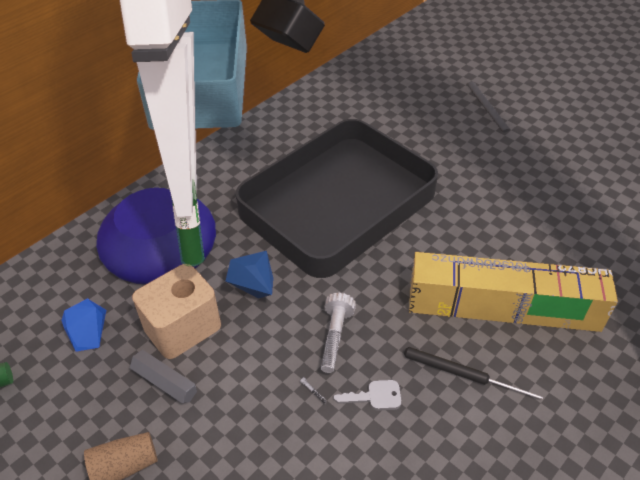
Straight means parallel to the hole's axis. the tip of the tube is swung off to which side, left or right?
left

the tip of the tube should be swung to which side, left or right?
right

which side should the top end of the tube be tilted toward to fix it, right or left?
left

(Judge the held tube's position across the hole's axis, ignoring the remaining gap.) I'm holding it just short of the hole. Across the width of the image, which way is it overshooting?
To the right.

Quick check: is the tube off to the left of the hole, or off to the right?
It's off to the right.

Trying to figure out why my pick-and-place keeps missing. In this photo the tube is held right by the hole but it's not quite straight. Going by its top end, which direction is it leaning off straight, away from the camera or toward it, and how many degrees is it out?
Away from the camera, 18°

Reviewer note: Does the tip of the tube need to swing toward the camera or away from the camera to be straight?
The tip needs to swing 18° away from the camera.

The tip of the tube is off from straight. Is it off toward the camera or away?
toward
